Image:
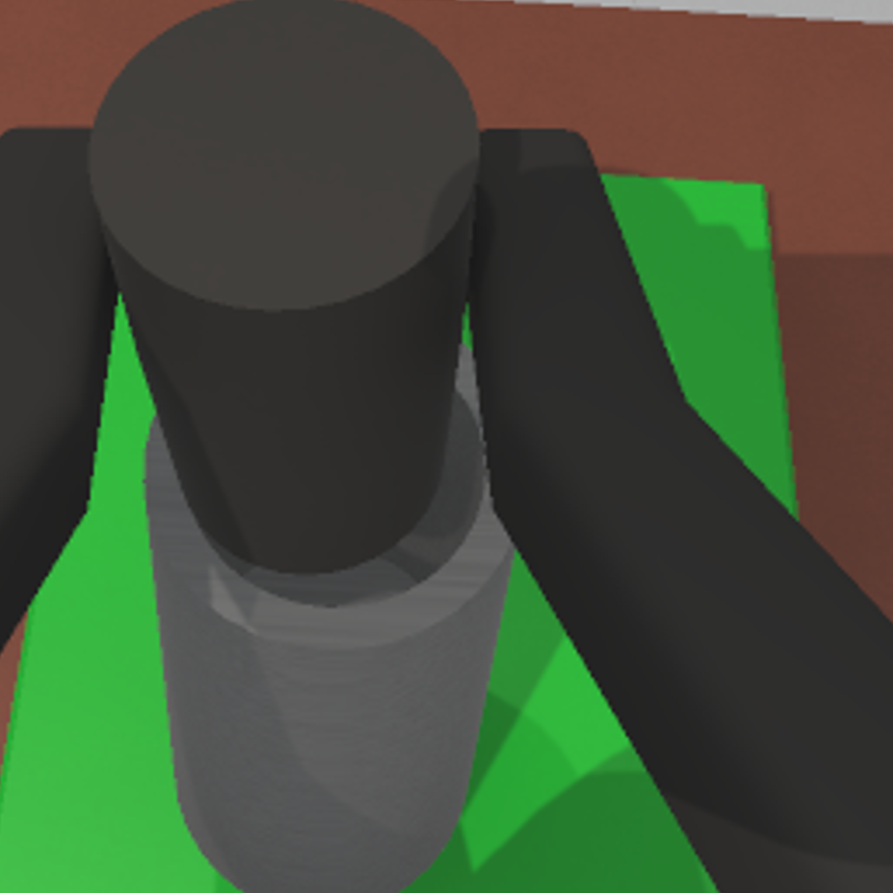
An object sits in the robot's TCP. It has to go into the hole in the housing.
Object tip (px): [311, 447]
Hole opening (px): [335, 462]
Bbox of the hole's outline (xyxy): [185, 331, 484, 606]
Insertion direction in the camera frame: [-0.04, 0.67, 0.74]
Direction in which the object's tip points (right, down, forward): [0.01, 0.67, 0.74]
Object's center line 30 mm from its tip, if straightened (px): [317, 198]
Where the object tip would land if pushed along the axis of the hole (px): [310, 461]

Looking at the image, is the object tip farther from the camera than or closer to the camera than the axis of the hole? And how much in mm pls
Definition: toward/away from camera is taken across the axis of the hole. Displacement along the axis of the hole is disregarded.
0.0 mm

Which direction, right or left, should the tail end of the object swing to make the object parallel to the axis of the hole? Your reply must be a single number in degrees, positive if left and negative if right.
-3
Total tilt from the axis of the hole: 3°
